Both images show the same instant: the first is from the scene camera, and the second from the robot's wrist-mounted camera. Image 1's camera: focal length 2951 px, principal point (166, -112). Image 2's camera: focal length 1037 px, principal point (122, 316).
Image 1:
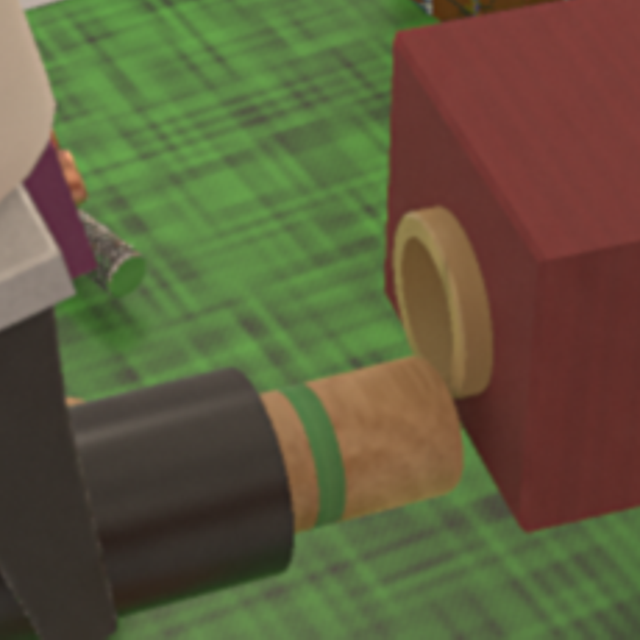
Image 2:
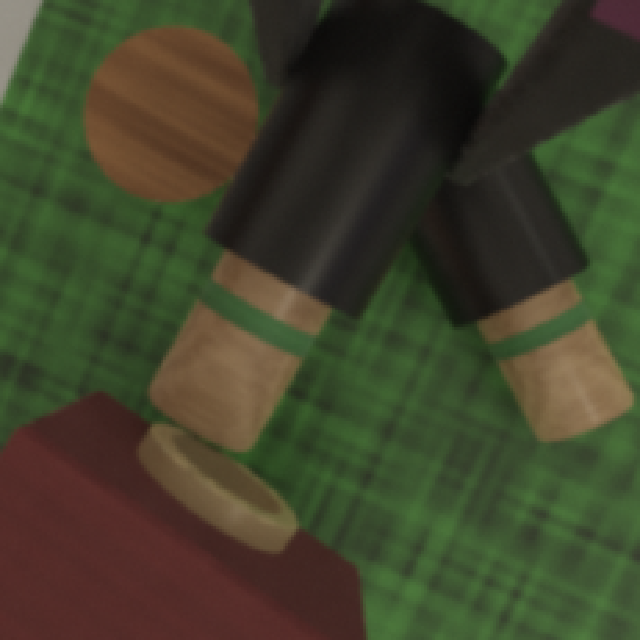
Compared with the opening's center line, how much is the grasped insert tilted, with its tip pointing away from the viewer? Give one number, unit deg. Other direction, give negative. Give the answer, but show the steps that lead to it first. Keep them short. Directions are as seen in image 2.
If it were straight, the grasped insert would be seen about 80° from end-on
It's seen about 78° from end-on
Its back end leans 80 - 78 = 2° toward the viewer, so its tip points away from the viewer
Answer: 2

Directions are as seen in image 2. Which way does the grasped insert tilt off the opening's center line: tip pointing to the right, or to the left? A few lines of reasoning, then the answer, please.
Tip at (197, 421)
50 mm back along its center line: (375, 108)
If it were straight, that would be at (398, 123)
The difference has a component of 26.6 px to the left
At about 7.35 px/mm, that's 26.6 / 7.35 = 3.6 mm
Its back end leans asin(3.6 / 50) = 4° that way, so its tip points to the right
Answer: right

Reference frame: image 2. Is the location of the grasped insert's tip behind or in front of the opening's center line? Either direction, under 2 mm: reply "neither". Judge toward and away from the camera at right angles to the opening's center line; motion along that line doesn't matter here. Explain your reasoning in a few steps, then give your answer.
Image 2: tip at (197, 421), opening at (226, 473)
Image 1: tip at (433, 423), opening at (426, 306)
Let g be the gap along the axis, d the offset away from image 2's camera, and s the offset to the right in image 2
s ≈ -7.1 mm
In image 2 it looks 3.8 mm out along the axis: 0.98 g + 0.2 d + 0.01 s = 3.8
In image 1 it looks 14.0 mm across the axis (down is positive): 0.74 d - 0.67 s = 14.0
Solving: g = 1.4 mm, d = 12.5 mm
Answer: behind
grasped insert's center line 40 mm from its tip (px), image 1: (126, 502)
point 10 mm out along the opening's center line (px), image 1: (349, 322)
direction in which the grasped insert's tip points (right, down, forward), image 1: [0.93, -0.18, 0.32]
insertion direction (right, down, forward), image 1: [0.96, -0.16, 0.25]
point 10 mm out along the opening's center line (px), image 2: (268, 410)
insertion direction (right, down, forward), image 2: [-0.54, 0.83, 0.13]
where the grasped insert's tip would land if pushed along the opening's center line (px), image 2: (192, 429)
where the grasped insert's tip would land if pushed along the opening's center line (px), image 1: (444, 421)

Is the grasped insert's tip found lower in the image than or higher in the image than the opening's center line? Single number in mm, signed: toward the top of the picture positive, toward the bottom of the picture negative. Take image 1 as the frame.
-13.9
